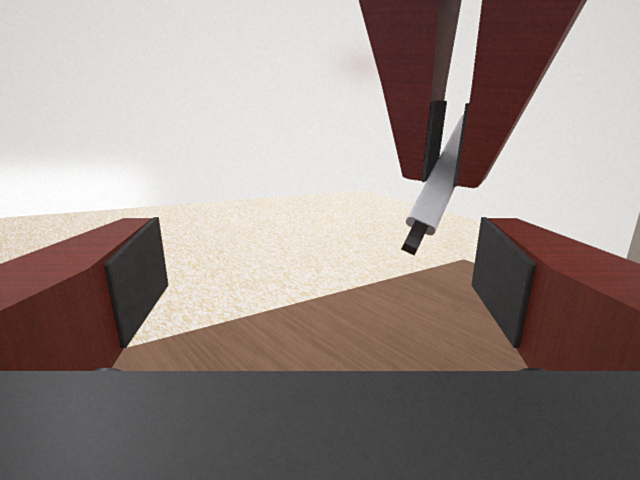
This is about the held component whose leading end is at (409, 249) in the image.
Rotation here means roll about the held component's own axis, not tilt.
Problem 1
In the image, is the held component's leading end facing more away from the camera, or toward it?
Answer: toward

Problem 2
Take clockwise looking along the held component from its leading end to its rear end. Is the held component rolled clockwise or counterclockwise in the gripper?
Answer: clockwise
